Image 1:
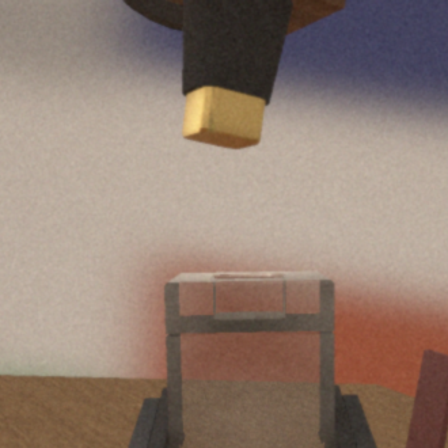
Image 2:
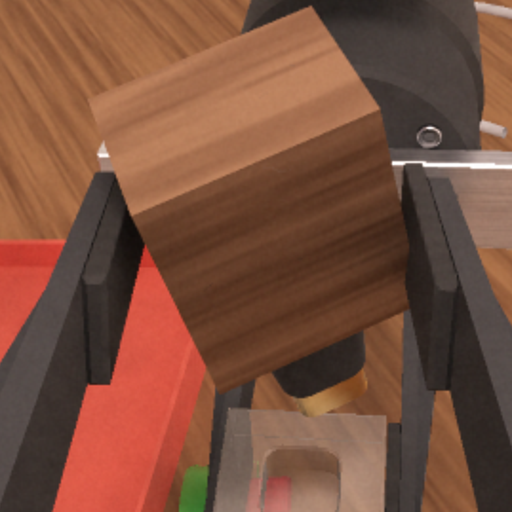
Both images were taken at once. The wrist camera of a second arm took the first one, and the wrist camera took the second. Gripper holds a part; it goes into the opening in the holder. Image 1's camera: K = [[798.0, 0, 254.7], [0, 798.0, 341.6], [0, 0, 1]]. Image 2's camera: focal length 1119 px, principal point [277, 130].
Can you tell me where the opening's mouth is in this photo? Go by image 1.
[249, 276]
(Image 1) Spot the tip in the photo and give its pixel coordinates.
[220, 140]
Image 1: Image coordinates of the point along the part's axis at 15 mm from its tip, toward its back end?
[235, 23]
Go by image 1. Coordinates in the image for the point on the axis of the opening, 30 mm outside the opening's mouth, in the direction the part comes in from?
[245, 48]
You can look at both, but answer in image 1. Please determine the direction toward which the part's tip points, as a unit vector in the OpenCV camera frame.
[-0.13, 0.99, 0.06]
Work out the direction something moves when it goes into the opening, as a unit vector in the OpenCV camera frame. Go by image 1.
[0.02, 0.99, 0.14]
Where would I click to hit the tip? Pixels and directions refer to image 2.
[324, 379]
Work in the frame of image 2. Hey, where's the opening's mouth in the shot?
[300, 482]
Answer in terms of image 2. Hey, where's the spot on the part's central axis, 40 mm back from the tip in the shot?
[246, 157]
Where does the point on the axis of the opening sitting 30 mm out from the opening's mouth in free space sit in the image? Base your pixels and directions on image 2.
[287, 340]
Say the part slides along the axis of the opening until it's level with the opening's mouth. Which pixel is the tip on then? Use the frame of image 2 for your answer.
[329, 458]
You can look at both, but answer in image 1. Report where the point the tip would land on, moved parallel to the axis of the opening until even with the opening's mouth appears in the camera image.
[223, 278]
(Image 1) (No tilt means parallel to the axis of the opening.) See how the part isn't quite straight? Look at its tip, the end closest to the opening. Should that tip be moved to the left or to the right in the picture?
Right
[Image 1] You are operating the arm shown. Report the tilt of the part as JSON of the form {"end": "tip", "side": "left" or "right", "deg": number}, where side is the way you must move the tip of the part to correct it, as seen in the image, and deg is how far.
{"end": "tip", "side": "right", "deg": 8}
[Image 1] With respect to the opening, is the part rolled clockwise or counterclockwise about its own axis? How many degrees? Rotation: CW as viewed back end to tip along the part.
Counterclockwise, 26 deg
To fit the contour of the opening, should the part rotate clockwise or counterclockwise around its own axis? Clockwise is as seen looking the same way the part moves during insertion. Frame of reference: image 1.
Clockwise
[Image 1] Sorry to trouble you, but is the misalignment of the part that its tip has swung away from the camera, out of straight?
No
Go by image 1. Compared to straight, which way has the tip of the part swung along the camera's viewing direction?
Toward the camera
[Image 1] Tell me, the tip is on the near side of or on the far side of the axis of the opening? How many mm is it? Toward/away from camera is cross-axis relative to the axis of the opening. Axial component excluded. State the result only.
Near side, 3.5 mm
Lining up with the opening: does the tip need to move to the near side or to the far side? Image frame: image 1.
Far side
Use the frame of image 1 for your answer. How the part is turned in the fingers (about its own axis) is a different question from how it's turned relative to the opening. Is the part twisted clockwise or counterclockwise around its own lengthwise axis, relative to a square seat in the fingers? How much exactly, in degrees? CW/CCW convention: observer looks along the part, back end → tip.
Counterclockwise, 21 deg
